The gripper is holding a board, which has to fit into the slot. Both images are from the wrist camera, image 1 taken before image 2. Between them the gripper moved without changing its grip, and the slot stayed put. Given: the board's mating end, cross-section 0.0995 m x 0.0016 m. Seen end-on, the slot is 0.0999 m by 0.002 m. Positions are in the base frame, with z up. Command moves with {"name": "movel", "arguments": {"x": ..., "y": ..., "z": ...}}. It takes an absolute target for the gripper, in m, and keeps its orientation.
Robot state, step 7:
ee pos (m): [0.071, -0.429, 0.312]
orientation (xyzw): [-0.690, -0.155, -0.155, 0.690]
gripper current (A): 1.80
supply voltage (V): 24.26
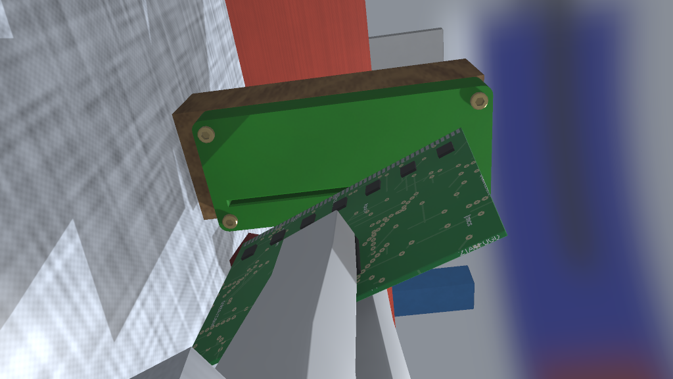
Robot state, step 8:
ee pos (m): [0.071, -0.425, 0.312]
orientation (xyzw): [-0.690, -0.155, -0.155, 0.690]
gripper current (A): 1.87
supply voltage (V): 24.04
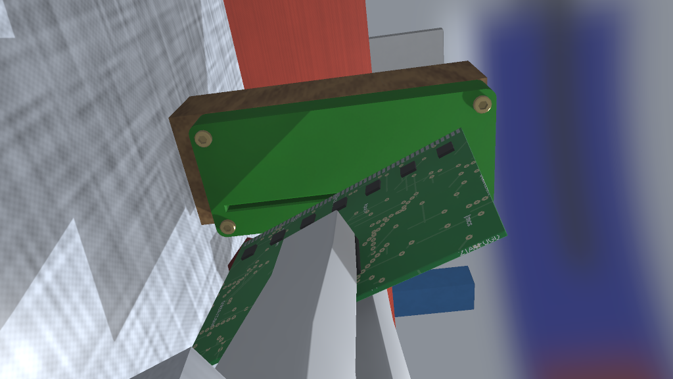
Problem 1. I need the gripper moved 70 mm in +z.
{"name": "movel", "arguments": {"x": 0.071, "y": -0.425, "z": 0.382}}
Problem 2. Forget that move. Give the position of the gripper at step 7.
[0.071, -0.429, 0.312]
